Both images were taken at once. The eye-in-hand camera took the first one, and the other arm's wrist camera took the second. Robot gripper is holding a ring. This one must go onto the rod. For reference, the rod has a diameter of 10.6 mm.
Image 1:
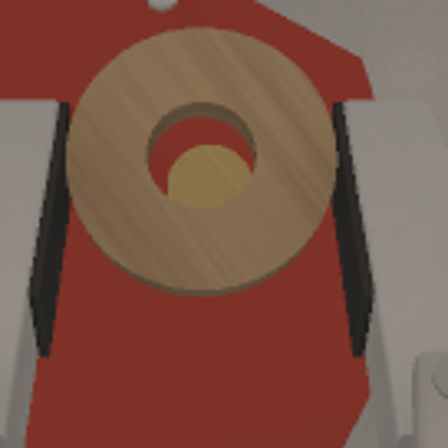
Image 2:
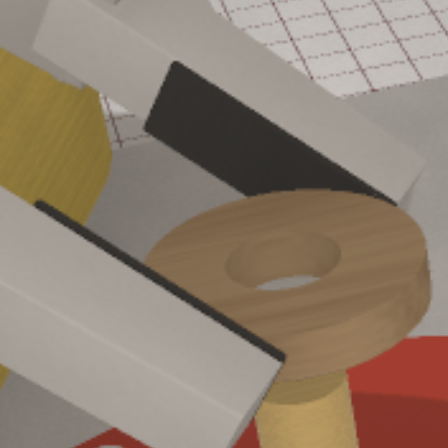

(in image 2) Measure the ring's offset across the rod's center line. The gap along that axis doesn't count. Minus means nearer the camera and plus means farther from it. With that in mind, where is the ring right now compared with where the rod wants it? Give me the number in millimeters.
+1 mm

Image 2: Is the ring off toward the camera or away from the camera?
away from the camera

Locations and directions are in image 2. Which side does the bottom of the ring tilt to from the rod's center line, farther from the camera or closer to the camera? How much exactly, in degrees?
0°
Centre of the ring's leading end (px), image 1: (201, 166)
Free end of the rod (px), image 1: (210, 185)
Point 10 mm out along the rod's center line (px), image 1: (211, 164)
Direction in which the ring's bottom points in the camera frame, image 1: [0.00, 0.29, 0.96]
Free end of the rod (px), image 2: (297, 377)
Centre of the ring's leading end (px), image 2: (291, 305)
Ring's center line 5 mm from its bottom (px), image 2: (284, 264)
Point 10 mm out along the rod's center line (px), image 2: (283, 296)
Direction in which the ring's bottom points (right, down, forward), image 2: [0.06, 0.77, 0.63]
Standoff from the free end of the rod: 8 mm
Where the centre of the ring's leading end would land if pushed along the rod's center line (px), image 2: (303, 371)
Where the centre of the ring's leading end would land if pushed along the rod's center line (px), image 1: (201, 184)
